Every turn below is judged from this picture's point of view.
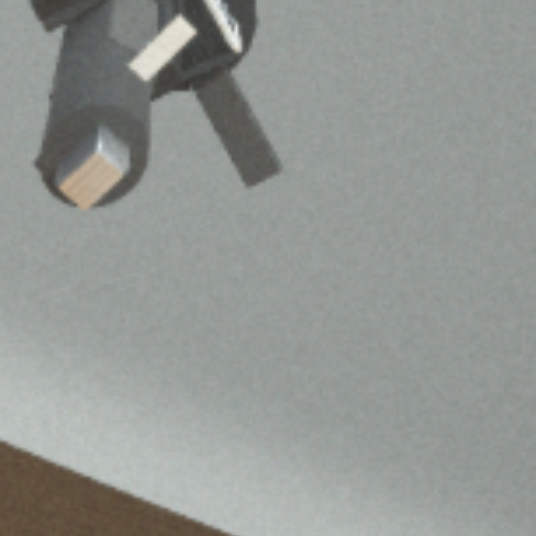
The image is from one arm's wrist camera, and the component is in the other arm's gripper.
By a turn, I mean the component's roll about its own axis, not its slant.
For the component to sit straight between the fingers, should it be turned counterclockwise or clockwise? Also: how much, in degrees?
17 degrees clockwise
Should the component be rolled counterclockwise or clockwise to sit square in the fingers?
Clockwise
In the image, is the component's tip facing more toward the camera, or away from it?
Toward
